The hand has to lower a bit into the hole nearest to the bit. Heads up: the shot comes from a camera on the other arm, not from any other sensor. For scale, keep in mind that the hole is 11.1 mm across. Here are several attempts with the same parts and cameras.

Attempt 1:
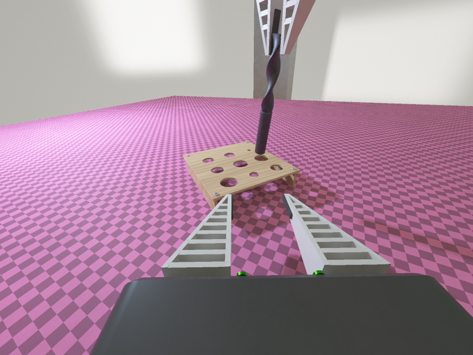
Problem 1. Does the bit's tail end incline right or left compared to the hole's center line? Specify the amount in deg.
6° right

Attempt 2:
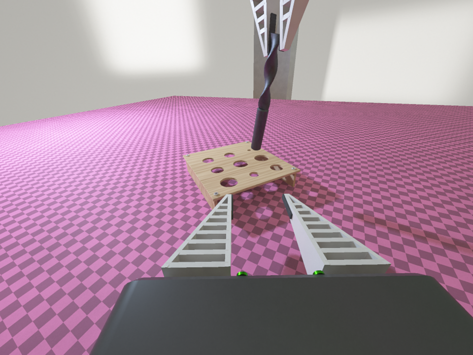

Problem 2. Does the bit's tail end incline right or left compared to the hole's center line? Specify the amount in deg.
8° right

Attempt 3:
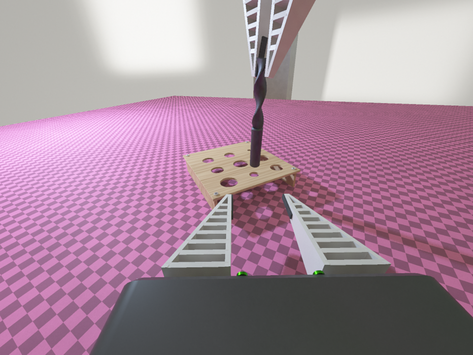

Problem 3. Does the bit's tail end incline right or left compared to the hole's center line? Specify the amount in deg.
3° right
